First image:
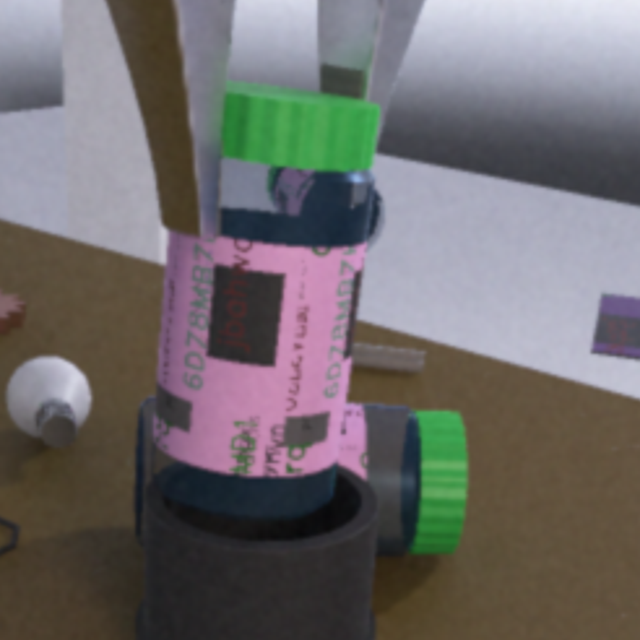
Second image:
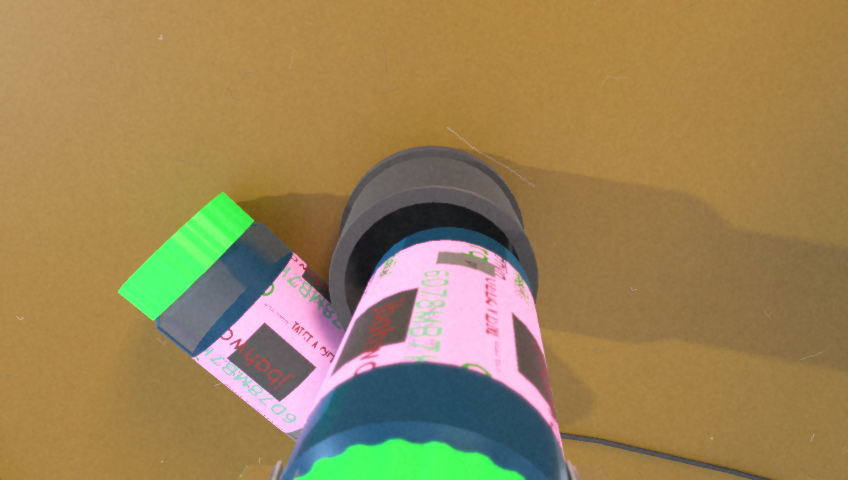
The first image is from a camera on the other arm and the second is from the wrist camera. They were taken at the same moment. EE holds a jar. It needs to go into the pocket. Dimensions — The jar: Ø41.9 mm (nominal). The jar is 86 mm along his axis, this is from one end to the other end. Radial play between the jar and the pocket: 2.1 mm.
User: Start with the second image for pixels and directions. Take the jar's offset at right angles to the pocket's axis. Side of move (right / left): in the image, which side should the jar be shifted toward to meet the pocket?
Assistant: Left
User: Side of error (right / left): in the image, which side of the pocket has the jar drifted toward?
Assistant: Right
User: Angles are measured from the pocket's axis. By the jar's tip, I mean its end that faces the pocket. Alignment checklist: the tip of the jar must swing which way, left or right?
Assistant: left
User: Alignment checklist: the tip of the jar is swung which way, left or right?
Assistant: right
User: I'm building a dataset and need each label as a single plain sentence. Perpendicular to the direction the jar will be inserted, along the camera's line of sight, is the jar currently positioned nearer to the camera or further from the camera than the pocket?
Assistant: It is positioned further from the camera.
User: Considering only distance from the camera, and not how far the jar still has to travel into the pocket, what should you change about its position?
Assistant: Move it closer to the camera
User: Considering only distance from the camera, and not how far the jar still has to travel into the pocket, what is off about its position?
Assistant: It is too far from the camera
